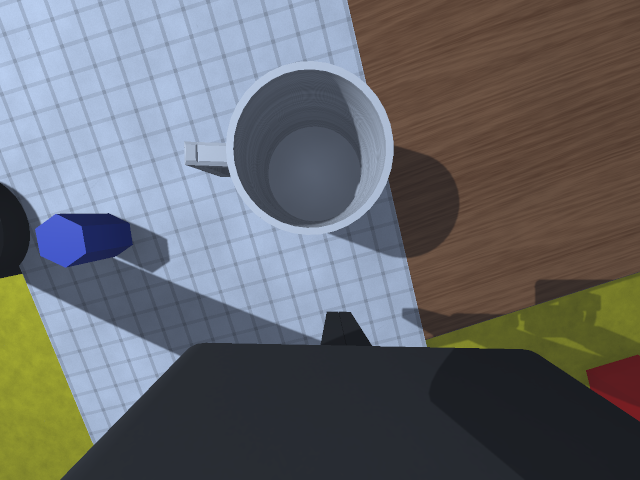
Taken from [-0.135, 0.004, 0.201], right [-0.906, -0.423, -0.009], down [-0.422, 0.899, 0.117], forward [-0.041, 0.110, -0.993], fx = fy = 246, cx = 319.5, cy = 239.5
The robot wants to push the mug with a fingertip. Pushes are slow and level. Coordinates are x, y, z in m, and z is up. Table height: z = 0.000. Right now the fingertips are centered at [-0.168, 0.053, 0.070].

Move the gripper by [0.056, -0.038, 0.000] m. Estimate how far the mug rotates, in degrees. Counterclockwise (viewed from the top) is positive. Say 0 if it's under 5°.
-10
